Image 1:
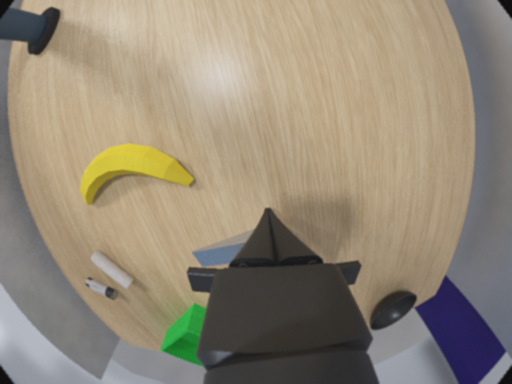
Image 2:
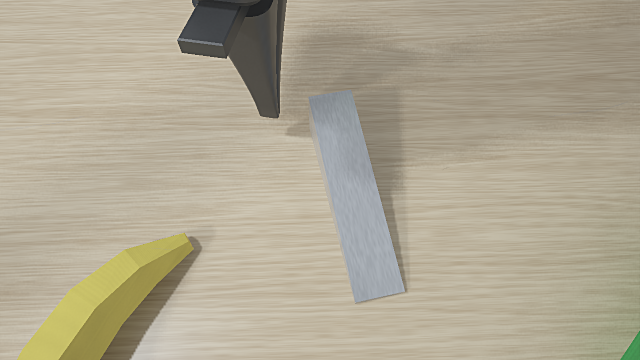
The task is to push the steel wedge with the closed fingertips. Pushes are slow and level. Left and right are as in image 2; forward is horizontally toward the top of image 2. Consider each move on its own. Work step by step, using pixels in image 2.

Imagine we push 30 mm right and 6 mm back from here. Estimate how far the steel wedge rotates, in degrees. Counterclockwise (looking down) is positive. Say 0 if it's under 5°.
Center of mass: (345, 169)
Path: (270, 114) to (324, 122)
Looking along the push, its line passes 21 mm left of the center of mass.
Pushing on the left turns it clockwise.
Answer: -11

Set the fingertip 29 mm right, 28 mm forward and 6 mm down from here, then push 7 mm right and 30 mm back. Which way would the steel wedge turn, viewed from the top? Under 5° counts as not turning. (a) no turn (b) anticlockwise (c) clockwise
Center of mass: (345, 169)
Path: (322, 85) to (333, 123)
The line of the push goes through the center of mass.
That leaves almost no lever to turn it.
Answer: a
